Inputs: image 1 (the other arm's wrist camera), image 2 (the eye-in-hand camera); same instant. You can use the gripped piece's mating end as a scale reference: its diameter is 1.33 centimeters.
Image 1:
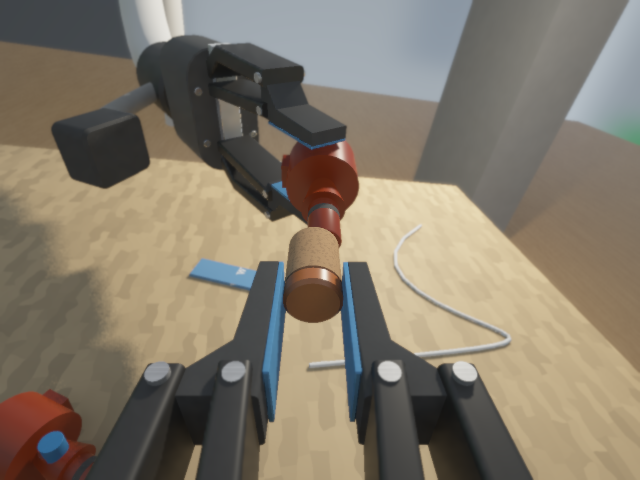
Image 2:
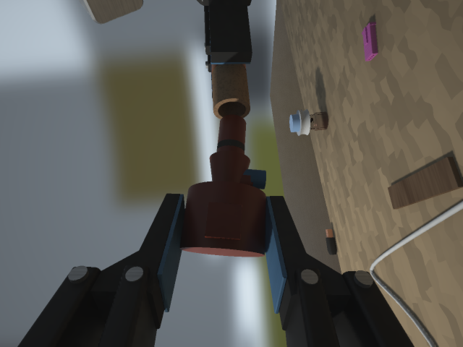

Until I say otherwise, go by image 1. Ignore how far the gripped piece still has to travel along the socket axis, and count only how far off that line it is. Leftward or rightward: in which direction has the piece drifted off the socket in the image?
Rightward
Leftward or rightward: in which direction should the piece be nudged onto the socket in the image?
Leftward
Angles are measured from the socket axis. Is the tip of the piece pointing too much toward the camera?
No
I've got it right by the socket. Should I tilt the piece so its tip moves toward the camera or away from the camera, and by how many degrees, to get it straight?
Tip toward the camera, 8°
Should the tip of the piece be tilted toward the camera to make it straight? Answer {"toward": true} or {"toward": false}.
{"toward": true}
